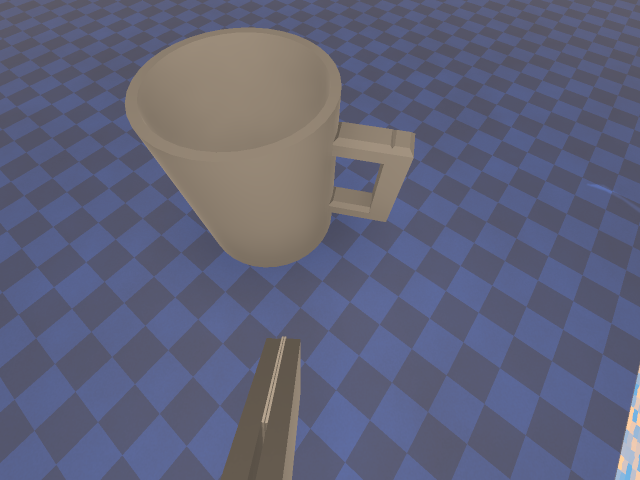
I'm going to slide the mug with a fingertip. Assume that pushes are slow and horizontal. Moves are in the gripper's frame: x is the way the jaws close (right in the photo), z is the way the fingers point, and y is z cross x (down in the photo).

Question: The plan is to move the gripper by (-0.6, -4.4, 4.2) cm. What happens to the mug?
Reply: It slides along with almost no turn.
